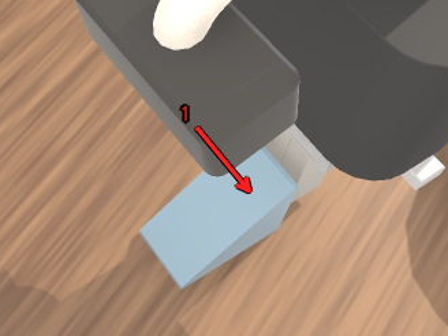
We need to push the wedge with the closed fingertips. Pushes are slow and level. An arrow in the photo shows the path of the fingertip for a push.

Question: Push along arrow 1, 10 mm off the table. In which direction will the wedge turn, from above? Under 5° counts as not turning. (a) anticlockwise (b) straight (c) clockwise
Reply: c

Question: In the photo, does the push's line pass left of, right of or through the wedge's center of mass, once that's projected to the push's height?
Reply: Right of it

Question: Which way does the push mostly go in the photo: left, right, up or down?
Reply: down

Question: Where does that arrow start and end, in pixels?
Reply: From [197, 128] to [248, 190]
